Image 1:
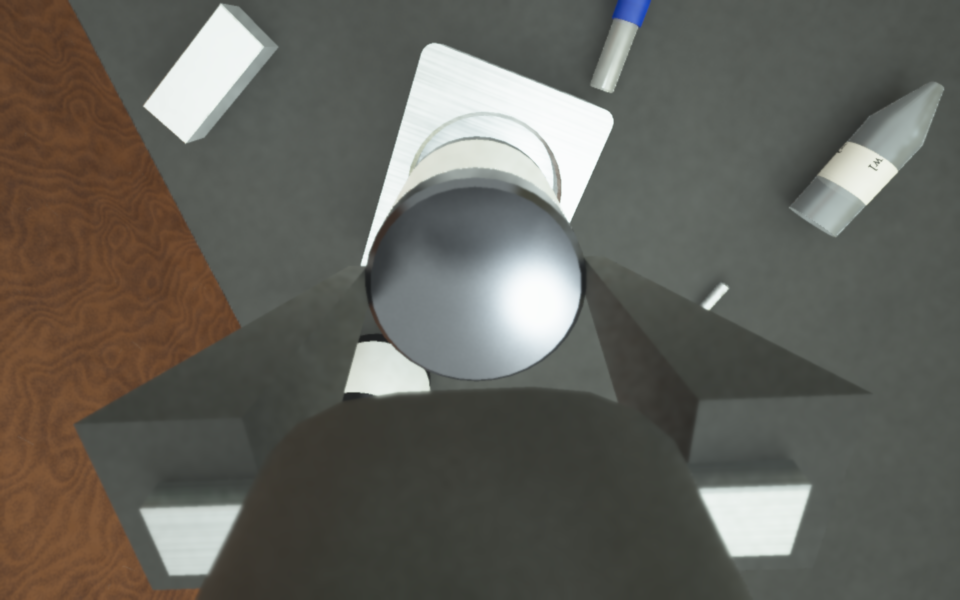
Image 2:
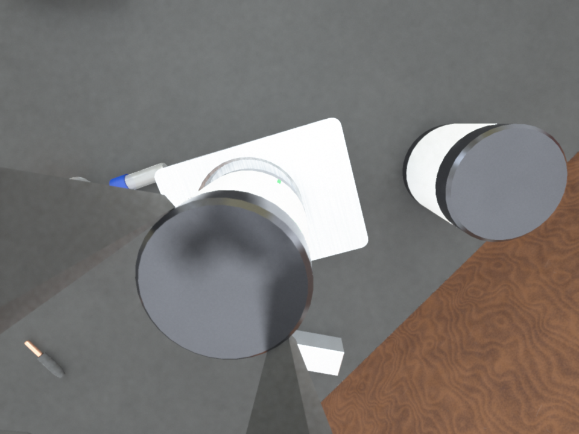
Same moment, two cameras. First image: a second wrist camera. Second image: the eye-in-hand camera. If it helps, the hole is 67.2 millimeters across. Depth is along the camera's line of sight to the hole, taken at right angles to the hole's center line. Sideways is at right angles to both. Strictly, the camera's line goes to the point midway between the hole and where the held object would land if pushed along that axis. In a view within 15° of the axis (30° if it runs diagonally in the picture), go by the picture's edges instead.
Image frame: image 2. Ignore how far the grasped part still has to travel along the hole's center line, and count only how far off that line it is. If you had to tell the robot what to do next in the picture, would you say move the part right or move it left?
I'd say move it left.

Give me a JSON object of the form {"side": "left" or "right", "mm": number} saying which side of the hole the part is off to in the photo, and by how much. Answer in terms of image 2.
{"side": "right", "mm": 4.4}

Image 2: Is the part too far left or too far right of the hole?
right
